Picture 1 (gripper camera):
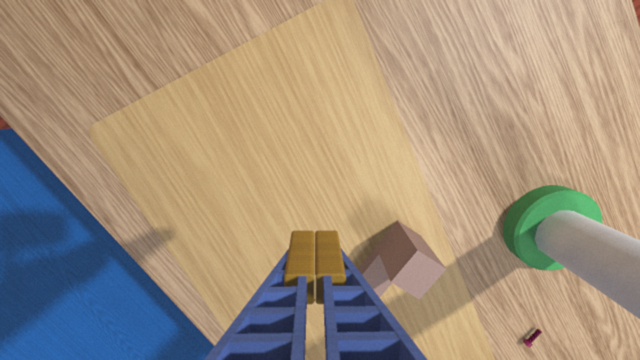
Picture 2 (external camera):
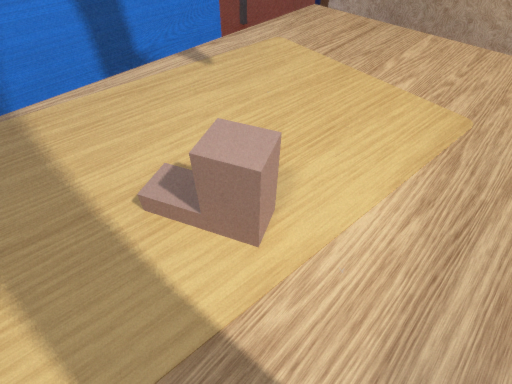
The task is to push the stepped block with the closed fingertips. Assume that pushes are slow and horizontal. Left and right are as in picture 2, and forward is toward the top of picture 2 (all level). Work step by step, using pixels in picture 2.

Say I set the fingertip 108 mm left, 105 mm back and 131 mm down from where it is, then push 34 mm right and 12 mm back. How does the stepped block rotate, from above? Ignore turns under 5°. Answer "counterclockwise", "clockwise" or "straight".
Center of mass: [224, 188]
Path: [172, 151] to [232, 166]
Looking along the push, its line passes 7 mm right of the center of mass.
Pushing on the right turns it counterclockwise.
Answer: counterclockwise
